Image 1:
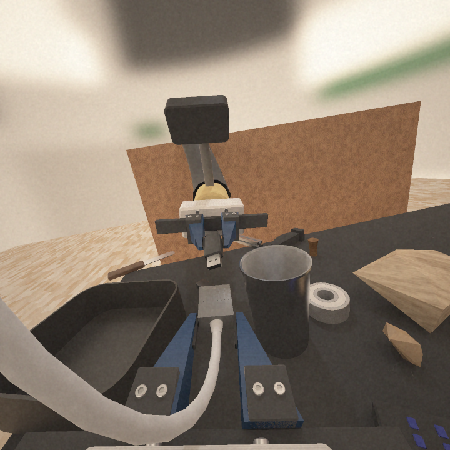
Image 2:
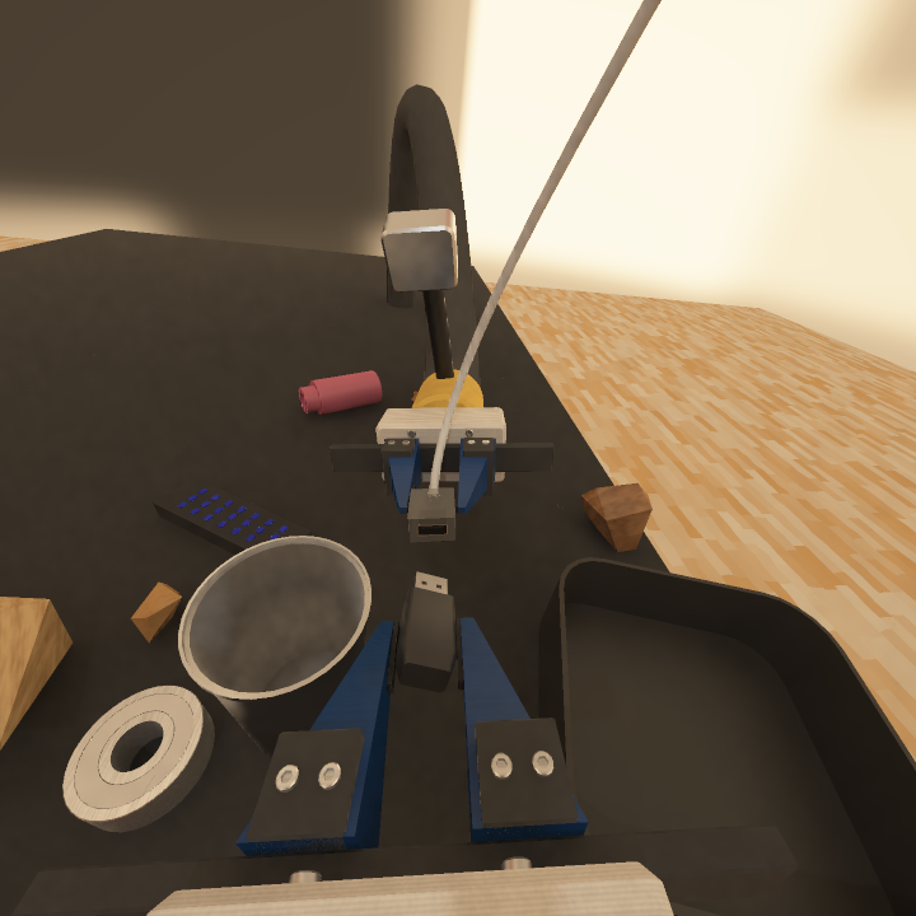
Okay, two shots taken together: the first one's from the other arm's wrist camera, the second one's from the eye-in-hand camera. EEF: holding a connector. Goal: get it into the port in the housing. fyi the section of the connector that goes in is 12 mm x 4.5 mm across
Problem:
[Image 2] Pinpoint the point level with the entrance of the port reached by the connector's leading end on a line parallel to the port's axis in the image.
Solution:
(431, 532)
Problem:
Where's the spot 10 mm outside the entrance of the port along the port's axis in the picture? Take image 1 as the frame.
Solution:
(214, 281)
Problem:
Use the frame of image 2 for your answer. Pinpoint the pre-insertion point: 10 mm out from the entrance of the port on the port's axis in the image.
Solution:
(431, 545)
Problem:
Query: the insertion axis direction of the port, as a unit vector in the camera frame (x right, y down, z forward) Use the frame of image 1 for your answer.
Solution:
[0.08, 0.46, -0.88]
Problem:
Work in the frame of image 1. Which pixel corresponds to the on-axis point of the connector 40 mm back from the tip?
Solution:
(213, 236)
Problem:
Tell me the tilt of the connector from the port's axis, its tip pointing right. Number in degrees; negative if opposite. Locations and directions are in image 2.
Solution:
+1
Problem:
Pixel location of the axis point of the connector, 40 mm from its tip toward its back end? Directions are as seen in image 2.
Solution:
(425, 672)
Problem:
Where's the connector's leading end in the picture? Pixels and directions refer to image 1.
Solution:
(214, 267)
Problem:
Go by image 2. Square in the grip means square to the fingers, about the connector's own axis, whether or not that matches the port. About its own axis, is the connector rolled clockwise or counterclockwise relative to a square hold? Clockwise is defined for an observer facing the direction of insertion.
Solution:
Clockwise
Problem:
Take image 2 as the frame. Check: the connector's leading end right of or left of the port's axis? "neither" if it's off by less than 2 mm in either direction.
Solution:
neither
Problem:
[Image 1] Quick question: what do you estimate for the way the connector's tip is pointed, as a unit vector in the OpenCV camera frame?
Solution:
[0.08, 0.58, -0.81]
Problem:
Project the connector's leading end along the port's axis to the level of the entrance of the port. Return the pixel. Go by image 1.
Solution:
(215, 293)
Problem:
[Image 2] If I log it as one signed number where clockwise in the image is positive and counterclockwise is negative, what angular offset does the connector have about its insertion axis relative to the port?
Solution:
19°
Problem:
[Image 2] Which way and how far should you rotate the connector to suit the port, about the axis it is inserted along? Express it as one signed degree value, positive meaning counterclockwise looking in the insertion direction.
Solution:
+19°
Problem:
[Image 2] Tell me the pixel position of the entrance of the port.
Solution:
(432, 530)
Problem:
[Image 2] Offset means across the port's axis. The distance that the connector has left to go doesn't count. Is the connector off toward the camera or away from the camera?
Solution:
away from the camera
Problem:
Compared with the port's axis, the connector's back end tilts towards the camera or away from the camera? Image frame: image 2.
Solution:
Towards
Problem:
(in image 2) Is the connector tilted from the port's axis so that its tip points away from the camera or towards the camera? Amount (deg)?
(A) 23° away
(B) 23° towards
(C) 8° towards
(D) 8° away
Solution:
D
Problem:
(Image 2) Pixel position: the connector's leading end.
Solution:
(430, 579)
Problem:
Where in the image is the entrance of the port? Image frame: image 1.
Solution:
(215, 291)
